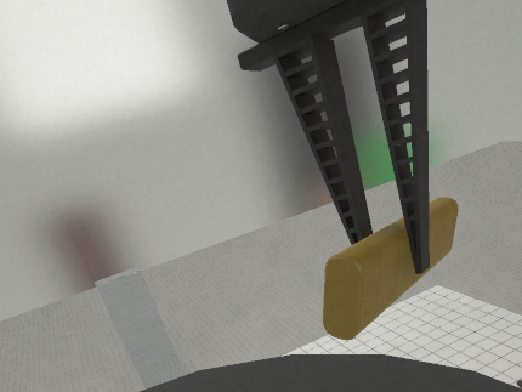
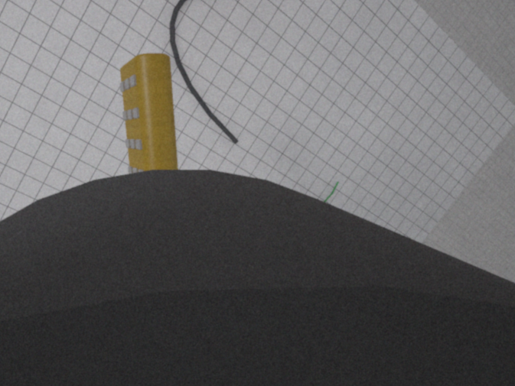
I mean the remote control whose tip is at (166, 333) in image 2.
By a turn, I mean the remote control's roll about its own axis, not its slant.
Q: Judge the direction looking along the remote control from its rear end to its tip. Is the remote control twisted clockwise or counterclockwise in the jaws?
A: counterclockwise

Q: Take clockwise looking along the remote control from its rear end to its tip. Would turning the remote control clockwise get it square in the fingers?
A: yes

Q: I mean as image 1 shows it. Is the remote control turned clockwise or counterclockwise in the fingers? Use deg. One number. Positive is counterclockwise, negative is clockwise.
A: -19.7

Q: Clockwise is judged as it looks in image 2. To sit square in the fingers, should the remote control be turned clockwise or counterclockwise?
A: clockwise
